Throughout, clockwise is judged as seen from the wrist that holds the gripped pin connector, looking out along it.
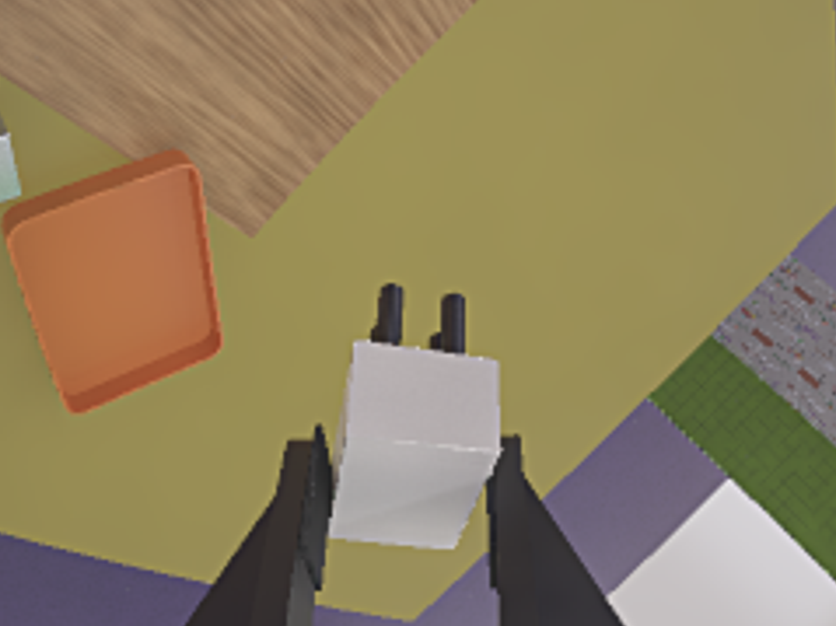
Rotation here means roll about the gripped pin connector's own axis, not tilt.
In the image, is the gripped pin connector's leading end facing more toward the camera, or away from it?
away
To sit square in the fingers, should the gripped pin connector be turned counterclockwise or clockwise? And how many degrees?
15° counterclockwise
